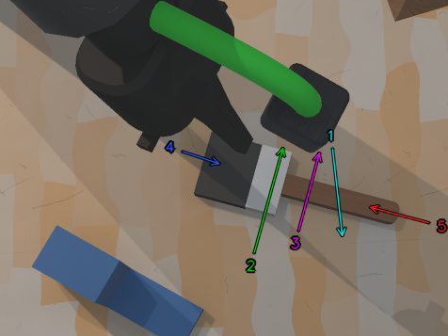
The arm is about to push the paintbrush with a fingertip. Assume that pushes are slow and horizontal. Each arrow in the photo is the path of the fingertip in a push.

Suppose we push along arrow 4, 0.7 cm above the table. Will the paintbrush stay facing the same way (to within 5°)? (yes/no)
yes
